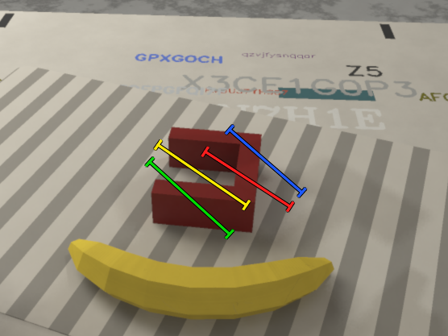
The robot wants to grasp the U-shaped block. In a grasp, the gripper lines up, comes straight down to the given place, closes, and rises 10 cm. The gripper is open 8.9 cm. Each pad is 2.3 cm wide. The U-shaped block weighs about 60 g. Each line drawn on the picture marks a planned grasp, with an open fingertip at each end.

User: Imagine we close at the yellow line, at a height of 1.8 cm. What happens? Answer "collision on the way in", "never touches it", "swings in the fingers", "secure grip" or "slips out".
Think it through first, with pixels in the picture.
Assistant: Open fingertips: (158, 144) and (246, 205)
Way in: a finger hits the U-shaped block at (238, 201).
Answer: collision on the way in
